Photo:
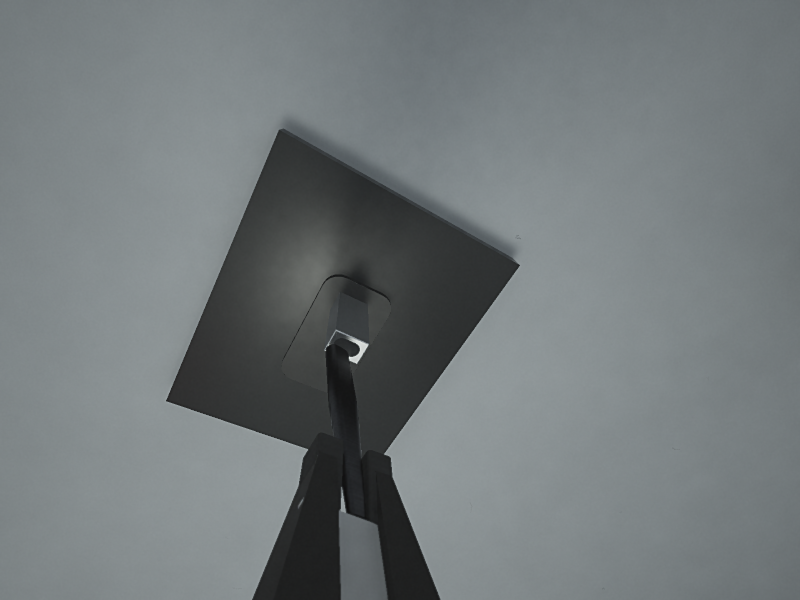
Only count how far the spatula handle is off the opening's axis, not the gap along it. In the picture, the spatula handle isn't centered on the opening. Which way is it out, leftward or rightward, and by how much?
Leftward, 4.6 mm

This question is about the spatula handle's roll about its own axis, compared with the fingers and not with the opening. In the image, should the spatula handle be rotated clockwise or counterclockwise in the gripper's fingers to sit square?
counterclockwise

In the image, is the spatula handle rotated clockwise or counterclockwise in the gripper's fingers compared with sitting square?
clockwise

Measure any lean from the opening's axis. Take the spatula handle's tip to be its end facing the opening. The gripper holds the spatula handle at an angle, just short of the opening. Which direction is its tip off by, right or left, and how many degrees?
Left, 5 degrees

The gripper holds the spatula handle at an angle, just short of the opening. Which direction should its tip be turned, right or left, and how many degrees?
Right, 5 degrees

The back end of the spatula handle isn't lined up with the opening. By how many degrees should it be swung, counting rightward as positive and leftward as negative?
-5°

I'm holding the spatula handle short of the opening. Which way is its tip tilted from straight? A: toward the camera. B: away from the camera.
B

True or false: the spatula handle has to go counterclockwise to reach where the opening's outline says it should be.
True.

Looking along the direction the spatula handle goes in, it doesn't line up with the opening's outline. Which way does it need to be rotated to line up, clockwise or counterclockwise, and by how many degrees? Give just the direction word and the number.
counterclockwise 6
